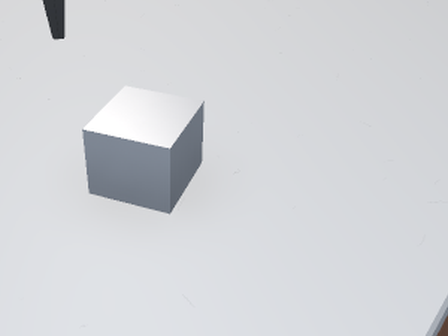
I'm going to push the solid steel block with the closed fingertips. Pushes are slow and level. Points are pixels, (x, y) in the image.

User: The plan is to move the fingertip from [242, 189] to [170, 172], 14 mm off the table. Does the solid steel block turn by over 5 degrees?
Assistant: Yes
